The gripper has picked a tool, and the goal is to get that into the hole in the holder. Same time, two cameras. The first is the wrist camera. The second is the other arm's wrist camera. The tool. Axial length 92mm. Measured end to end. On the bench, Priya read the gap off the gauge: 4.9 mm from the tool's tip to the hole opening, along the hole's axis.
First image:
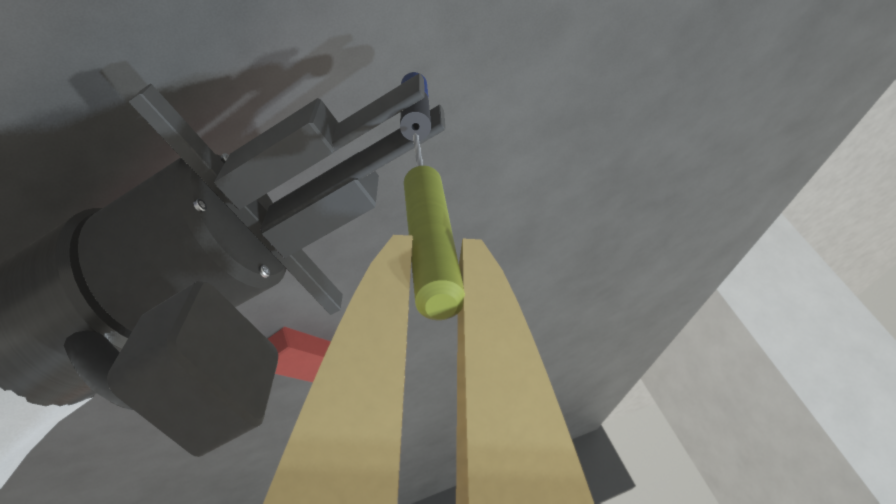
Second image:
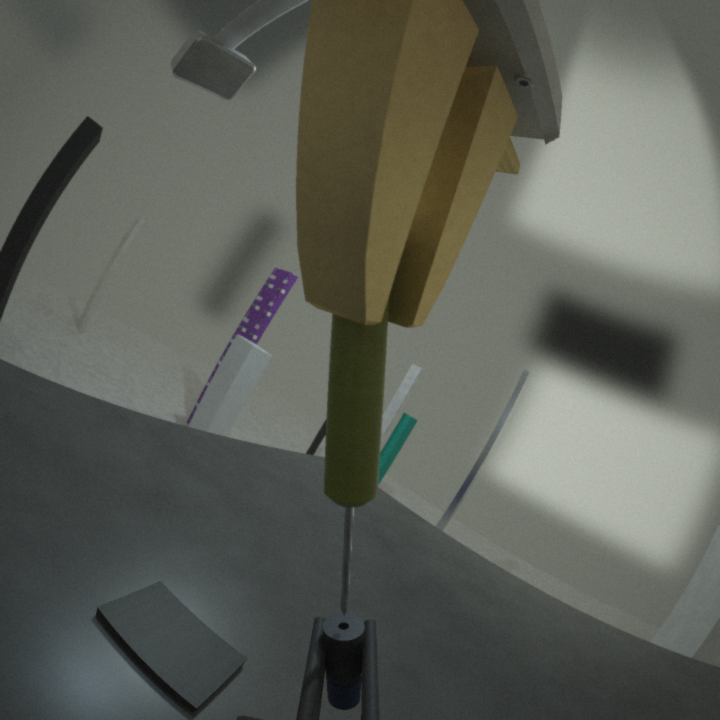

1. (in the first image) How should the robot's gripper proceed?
Tilt the tool's tail end 3 degrees left, pivoting on its tip. Then slide it straight in.
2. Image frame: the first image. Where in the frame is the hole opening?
(415,126)
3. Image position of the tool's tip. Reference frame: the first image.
(415,133)
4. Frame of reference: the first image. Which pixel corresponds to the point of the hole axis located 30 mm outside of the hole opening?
(417,165)
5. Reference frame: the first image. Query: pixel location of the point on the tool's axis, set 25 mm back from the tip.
(420,166)
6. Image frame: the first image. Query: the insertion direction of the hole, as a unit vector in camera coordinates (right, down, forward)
[-0.06, -0.55, 0.84]
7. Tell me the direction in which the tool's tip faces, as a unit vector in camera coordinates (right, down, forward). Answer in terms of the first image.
[-0.10, -0.55, 0.83]
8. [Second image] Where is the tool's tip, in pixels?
(344,615)
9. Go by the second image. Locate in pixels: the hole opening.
(343,626)
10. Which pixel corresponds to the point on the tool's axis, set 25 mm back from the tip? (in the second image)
(348,535)
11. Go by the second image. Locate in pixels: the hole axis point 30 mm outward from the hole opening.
(344,536)
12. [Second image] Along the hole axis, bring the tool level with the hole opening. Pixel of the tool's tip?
(343,627)
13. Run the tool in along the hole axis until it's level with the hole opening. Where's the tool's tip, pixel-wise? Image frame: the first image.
(414,127)
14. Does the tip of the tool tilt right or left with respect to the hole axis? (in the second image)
Left
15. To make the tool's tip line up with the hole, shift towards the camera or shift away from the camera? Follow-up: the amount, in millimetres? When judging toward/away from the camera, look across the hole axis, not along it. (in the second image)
0.4 mm away
